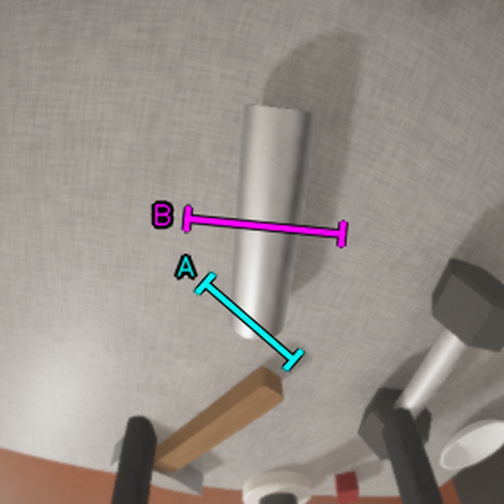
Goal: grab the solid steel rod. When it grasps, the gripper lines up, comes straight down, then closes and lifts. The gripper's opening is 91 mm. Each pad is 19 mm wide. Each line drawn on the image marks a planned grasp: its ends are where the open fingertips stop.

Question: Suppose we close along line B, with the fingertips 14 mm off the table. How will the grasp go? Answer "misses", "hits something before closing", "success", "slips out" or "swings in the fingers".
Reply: success
